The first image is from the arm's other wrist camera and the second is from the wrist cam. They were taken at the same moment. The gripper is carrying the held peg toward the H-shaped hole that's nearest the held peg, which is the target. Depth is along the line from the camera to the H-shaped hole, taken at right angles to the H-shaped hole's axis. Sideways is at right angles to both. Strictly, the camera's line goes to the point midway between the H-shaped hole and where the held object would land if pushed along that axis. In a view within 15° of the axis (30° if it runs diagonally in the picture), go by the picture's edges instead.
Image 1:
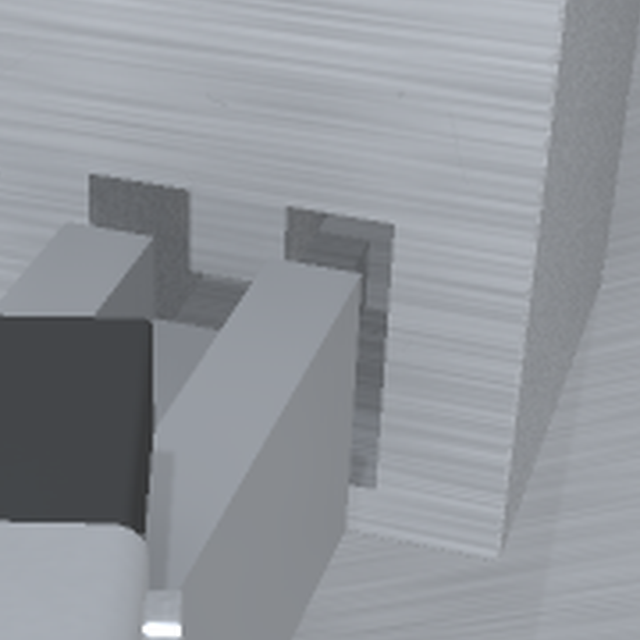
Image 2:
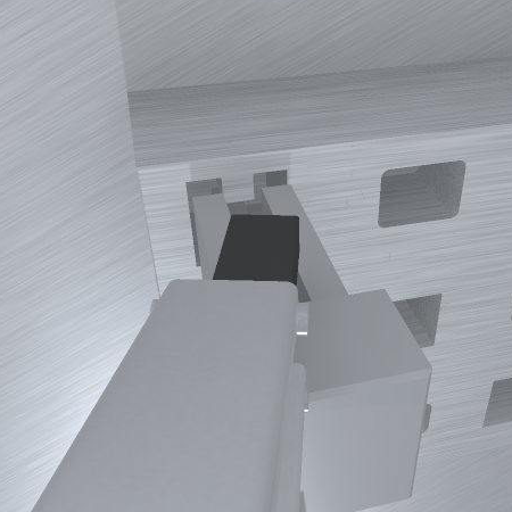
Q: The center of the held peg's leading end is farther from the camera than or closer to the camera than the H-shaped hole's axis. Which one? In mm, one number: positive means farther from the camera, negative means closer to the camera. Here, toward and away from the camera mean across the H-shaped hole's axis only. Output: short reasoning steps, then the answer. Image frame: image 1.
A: Image 1: tip at [214, 371], H-shaped hole at [235, 335]
Image 2: tip at [244, 230], H-shaped hole at [240, 219]
Let g be the gap along the axis, d the offset away from image 1's camera, and s the offset to the right in image 1
s ≈ 0.1 mm
In image 1 it looks 3.6 mm out along the axis: 0.58 g + 0.81 d = 3.6
In image 2 it looks 3.0 mm out along the axis: 0.53 g - 0.66 d - 0.53 s = 3.0
Solving: g = 6.0 mm, d = 0.2 mm
Answer: 0.2
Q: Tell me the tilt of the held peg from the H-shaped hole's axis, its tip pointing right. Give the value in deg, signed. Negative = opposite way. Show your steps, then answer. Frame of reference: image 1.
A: Tip at [214, 371]
10 mm back along its center line: [174, 433]
If it were straight, that would be at [175, 434]
The difference has a component of 1.1 px left
At about 12.21 px/mm, that's 1.1 / 12.21 = 0.1 mm
Its tail end leans asin(0.1 / 10) = 1° that way, so its tip points right
Answer: 1
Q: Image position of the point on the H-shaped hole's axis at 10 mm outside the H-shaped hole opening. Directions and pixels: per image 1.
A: [198, 395]
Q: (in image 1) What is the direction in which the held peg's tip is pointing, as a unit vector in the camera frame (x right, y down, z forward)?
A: [0.34, -0.57, 0.75]
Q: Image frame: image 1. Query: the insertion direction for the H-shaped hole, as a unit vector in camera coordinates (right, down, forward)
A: [0.33, -0.57, 0.75]
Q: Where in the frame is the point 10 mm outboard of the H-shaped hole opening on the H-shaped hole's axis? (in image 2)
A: [247, 238]
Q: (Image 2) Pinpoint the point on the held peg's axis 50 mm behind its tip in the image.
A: [289, 354]
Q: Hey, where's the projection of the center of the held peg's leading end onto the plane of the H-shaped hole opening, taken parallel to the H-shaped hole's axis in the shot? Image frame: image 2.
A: [240, 219]
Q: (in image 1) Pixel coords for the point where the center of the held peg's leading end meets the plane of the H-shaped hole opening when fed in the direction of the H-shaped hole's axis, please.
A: [235, 337]
